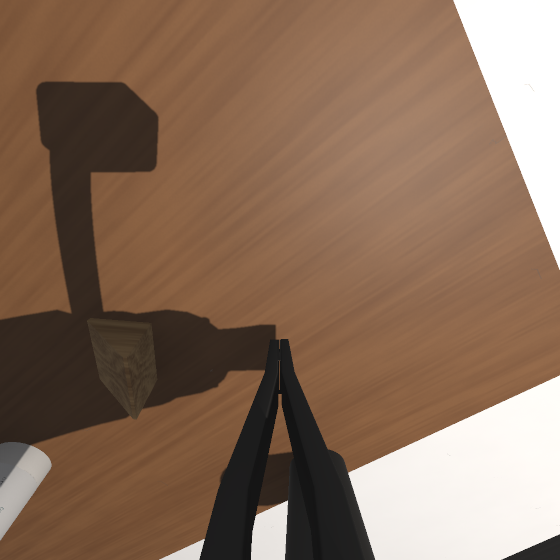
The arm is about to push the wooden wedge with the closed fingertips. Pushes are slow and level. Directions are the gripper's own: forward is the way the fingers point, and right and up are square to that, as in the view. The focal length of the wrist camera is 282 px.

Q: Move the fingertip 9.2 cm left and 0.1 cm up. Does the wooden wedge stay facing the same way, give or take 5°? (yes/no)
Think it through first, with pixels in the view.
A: The push goes from (279, 355) to (113, 356).
In the view, it goes mostly left.
The center of mass is at (125, 362). Projected to the push's height, it's at (120, 369).
The push's line passes above the center of mass.
Pushing left, above the center of mass, turns it counterclockwise.
Answer: no
